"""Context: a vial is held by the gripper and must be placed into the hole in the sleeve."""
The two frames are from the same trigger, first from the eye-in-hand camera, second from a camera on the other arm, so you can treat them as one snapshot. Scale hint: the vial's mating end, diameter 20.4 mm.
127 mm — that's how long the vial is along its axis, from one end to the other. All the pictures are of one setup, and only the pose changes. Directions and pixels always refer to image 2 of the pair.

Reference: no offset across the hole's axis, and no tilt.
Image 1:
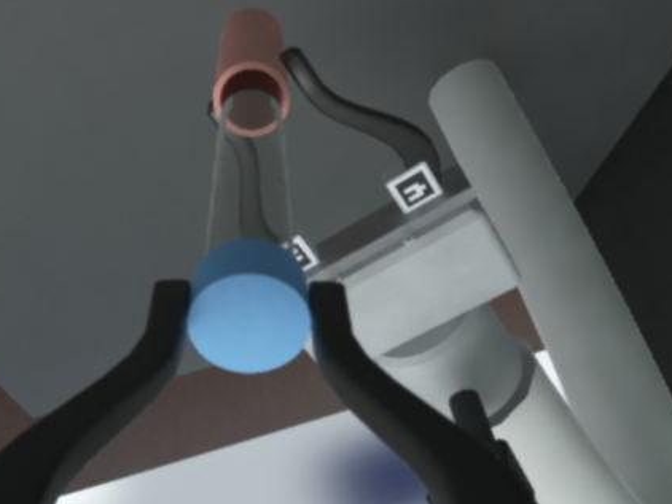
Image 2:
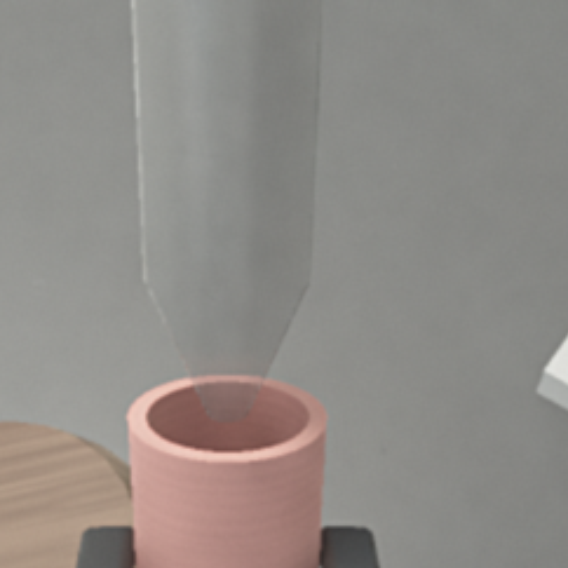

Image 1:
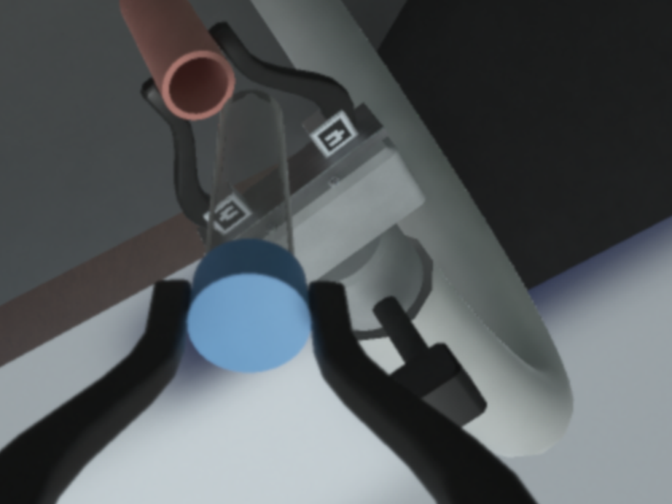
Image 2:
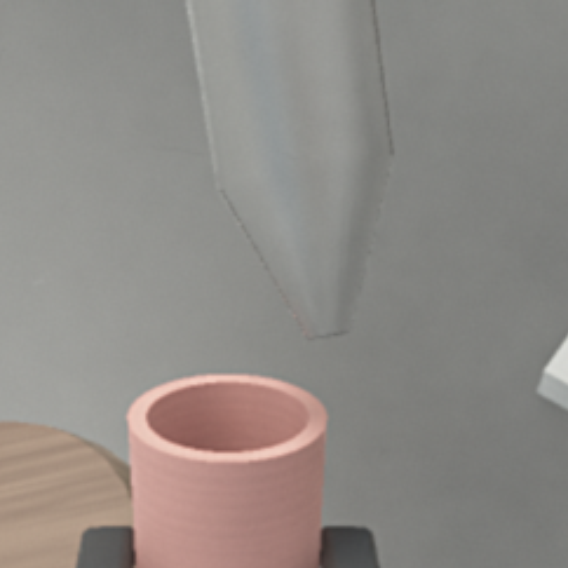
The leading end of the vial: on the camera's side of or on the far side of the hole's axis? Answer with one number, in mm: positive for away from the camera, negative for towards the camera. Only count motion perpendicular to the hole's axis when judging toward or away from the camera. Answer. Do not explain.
-7.5
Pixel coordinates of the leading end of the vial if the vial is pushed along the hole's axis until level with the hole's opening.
(323, 443)

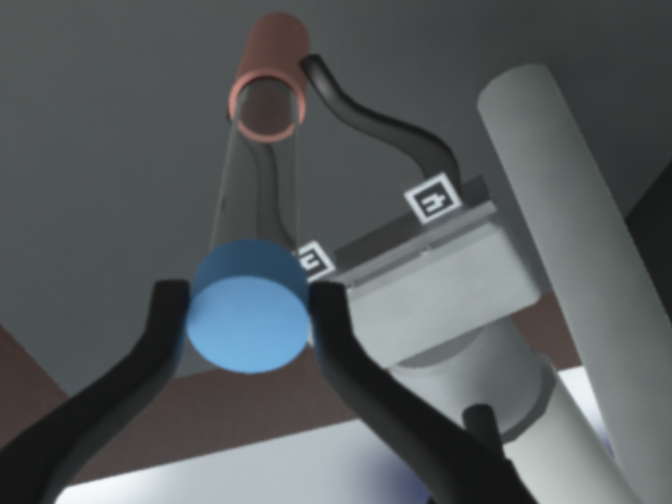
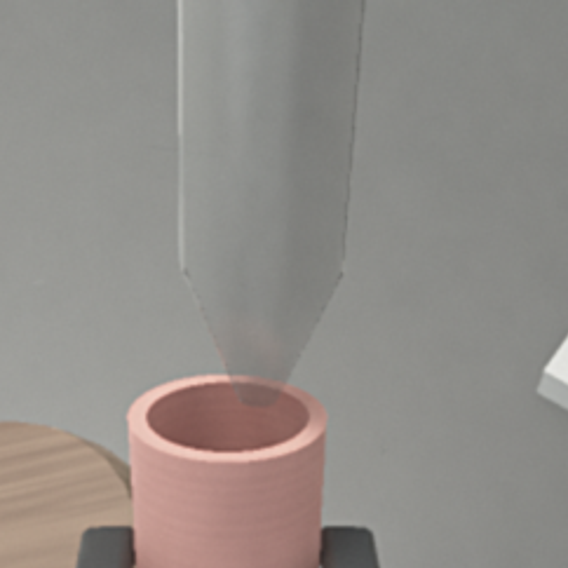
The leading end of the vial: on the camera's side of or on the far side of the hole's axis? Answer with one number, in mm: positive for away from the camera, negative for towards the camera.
4.6
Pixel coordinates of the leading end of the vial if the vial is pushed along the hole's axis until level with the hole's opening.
(257, 400)

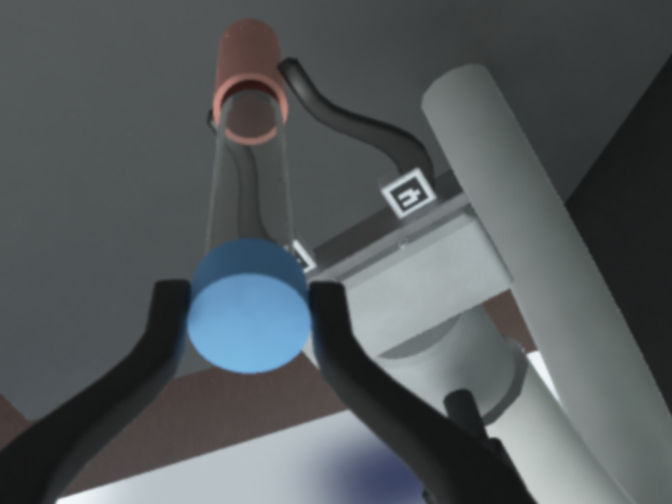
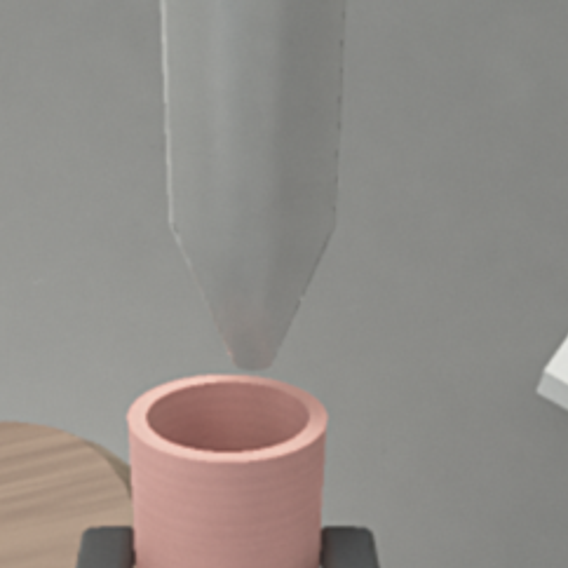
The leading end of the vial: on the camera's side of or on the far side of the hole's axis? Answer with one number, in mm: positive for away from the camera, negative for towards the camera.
4.2
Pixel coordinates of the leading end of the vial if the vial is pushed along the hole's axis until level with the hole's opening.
(252, 401)

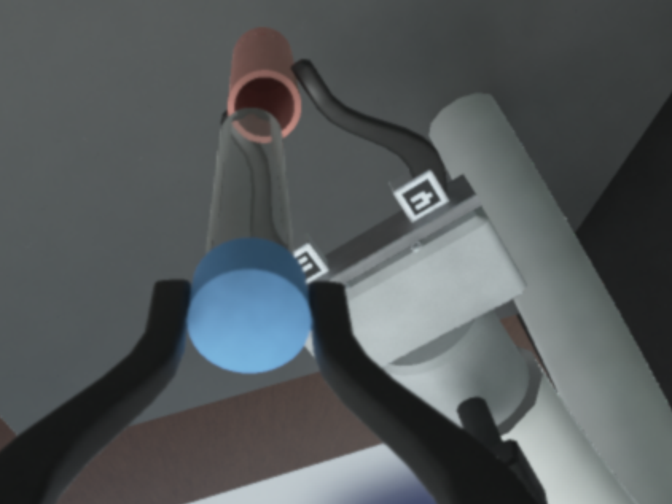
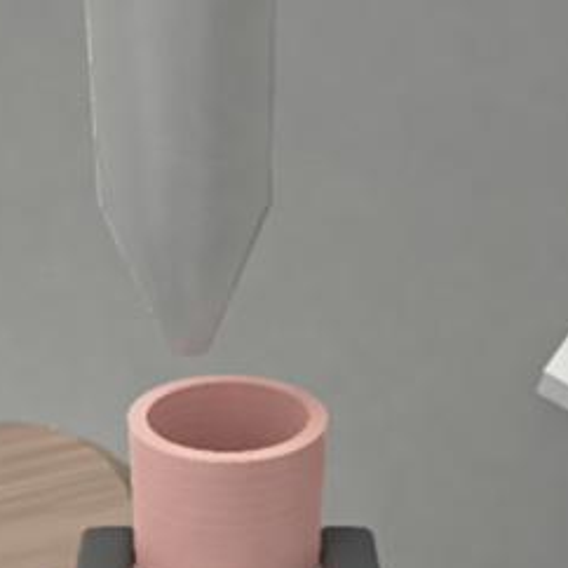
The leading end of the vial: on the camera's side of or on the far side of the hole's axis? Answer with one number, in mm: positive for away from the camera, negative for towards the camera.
1.1
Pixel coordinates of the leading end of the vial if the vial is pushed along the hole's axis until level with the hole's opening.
(189, 411)
